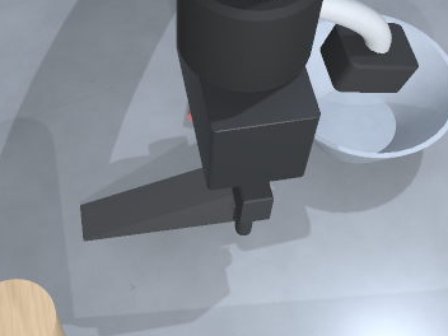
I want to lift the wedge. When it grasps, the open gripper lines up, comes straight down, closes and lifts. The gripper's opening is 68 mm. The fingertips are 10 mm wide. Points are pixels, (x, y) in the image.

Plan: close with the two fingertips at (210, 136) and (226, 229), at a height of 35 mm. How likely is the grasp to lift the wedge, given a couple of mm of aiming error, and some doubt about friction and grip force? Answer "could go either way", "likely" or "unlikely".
could go either way
